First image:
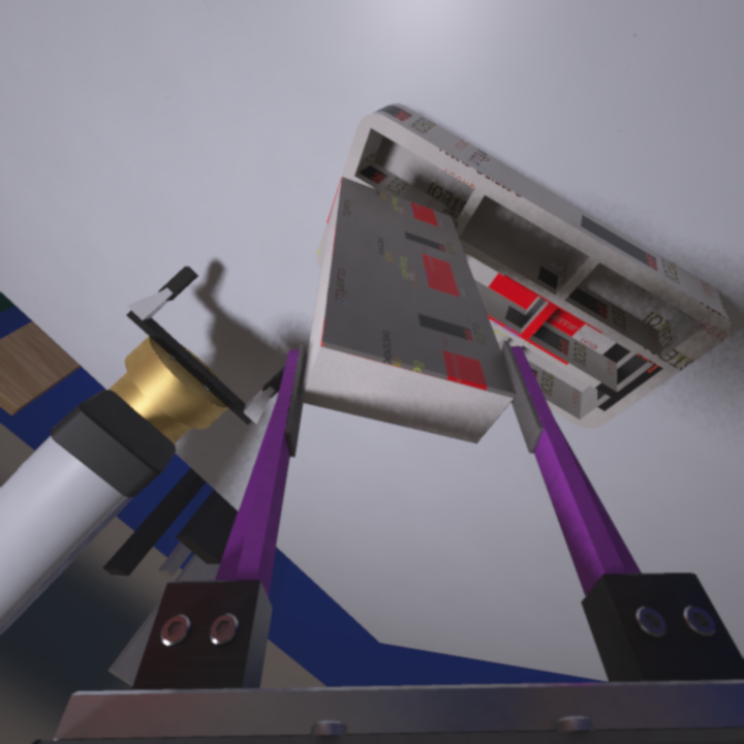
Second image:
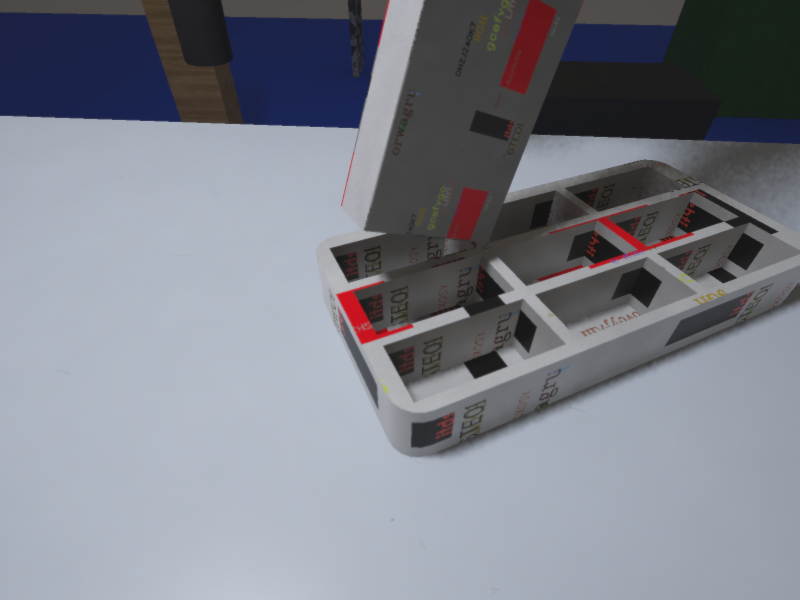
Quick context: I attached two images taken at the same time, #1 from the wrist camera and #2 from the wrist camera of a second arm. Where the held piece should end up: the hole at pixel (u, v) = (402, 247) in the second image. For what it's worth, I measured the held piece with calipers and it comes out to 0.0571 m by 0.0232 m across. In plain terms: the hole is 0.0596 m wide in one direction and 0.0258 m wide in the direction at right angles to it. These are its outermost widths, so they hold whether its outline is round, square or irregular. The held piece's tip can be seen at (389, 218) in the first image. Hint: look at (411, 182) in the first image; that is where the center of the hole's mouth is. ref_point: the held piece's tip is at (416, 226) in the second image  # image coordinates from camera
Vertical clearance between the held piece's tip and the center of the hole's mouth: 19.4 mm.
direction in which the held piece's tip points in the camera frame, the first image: [-0.01, -0.67, 0.75]
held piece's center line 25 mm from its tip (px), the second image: (436, 164)
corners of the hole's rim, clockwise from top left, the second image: (329, 248), (447, 217), (474, 247), (348, 283)
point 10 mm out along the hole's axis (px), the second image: (402, 228)
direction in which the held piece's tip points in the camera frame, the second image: [-0.28, 0.86, 0.43]
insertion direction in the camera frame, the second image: [0.00, 0.73, 0.69]
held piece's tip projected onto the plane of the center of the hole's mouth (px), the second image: (415, 264)
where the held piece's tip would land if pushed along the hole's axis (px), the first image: (402, 205)
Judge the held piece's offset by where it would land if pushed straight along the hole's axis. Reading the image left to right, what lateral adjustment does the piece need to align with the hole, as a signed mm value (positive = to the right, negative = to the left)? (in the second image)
-6 mm
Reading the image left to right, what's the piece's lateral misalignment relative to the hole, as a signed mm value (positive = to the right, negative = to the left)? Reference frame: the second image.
+6 mm
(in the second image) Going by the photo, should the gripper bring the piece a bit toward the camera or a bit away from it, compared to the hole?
A bit away from the camera, 12 mm.
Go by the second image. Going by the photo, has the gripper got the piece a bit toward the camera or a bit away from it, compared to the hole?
A bit toward the camera, 12 mm.
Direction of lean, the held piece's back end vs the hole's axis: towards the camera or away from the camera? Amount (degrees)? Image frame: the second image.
17 deg away
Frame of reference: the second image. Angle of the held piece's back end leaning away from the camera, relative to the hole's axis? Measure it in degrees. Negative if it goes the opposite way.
+17
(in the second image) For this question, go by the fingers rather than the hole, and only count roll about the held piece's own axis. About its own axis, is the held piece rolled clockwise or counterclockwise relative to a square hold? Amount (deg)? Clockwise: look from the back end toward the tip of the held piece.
21 deg clockwise
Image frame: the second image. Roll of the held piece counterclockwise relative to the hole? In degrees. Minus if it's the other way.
+2
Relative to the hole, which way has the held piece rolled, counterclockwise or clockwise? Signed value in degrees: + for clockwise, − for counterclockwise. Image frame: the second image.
-2
